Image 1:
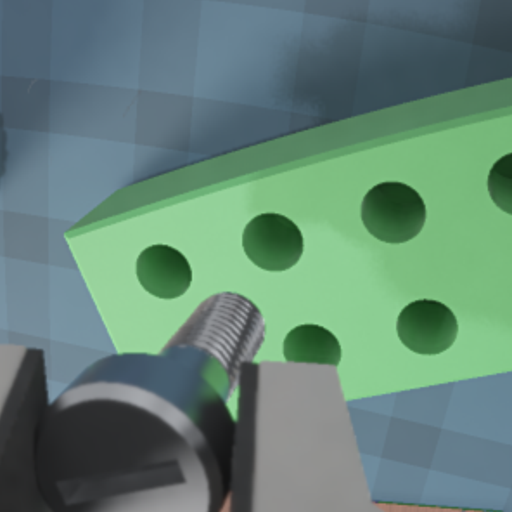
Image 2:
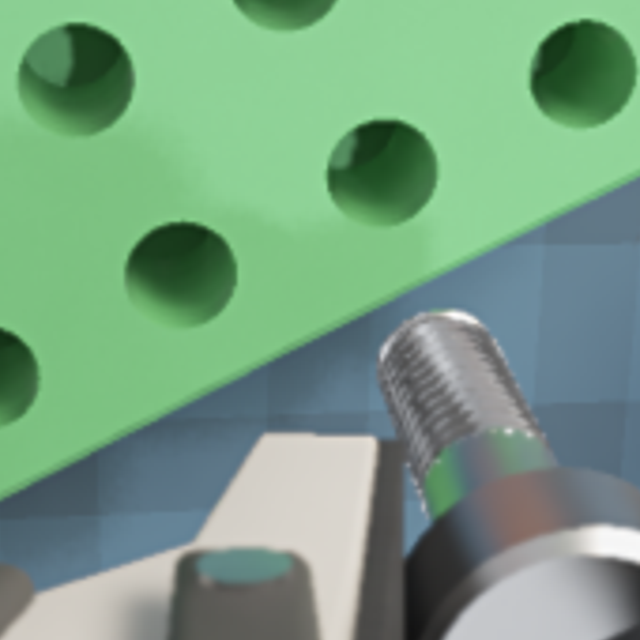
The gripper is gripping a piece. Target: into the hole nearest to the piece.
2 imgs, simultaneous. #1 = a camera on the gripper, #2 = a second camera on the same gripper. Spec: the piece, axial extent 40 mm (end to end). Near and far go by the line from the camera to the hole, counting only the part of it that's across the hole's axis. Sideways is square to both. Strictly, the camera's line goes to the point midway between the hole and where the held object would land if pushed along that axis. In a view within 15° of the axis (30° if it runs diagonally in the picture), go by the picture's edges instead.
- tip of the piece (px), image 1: (230, 325)
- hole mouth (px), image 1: (272, 242)
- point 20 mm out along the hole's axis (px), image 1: (244, 287)
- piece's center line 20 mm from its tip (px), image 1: (185, 388)
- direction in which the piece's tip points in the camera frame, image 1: [0.24, -0.47, 0.85]
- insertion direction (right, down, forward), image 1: [0.25, -0.55, 0.79]
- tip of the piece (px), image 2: (436, 364)
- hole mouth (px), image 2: (382, 173)
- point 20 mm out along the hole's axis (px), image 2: (423, 234)
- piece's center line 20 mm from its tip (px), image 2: (495, 496)
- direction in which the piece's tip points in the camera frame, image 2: [-0.21, -0.48, 0.85]
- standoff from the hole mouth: 40.3 mm
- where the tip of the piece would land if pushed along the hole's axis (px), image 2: (352, 215)
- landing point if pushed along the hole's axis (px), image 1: (291, 223)

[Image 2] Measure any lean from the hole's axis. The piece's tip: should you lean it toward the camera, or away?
away

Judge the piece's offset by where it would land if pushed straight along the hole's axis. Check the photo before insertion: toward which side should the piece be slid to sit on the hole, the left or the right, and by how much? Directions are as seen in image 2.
The right, 4.7 mm

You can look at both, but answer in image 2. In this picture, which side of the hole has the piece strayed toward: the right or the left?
It has strayed toward the left.

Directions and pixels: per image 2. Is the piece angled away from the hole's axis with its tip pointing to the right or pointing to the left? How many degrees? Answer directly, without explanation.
3° right

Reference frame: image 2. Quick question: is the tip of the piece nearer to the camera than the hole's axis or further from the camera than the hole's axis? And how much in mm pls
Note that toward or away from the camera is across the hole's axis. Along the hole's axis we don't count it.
2.0 mm further

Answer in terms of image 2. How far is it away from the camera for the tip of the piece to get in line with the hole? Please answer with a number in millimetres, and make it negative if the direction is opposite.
-2.0
